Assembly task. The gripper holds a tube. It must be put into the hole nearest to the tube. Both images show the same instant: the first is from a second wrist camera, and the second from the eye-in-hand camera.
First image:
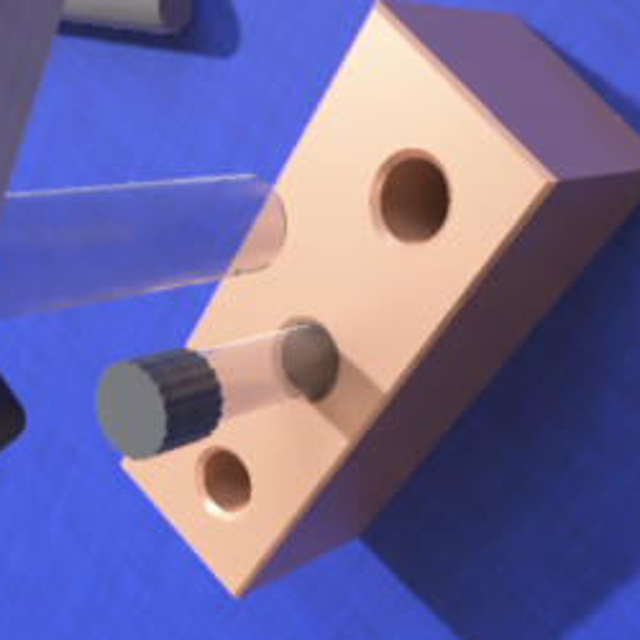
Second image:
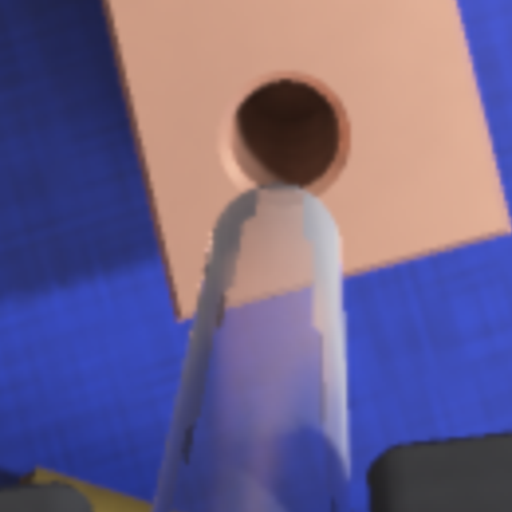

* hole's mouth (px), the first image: (410, 202)
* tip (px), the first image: (254, 223)
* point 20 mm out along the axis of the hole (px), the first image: (302, 217)
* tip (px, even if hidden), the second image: (275, 246)
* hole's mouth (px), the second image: (284, 138)
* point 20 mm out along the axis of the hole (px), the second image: (278, 210)
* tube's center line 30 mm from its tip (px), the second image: (257, 457)
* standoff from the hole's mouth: 27.6 mm
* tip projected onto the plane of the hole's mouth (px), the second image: (284, 139)
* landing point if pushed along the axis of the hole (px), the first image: (410, 202)
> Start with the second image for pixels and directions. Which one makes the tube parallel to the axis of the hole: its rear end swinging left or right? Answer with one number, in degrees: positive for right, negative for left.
0
